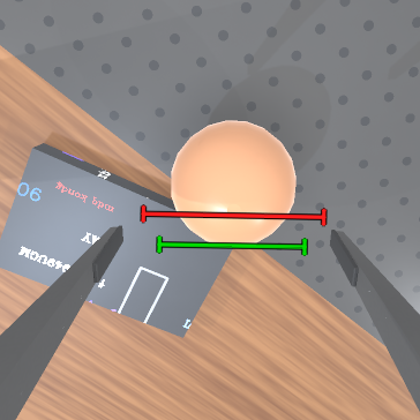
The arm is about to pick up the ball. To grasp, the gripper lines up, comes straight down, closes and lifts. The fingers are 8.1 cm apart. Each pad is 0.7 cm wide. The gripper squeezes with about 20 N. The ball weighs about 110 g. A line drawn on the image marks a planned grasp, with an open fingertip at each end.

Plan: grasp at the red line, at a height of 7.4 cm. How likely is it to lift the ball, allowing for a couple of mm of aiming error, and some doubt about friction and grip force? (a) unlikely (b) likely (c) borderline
a
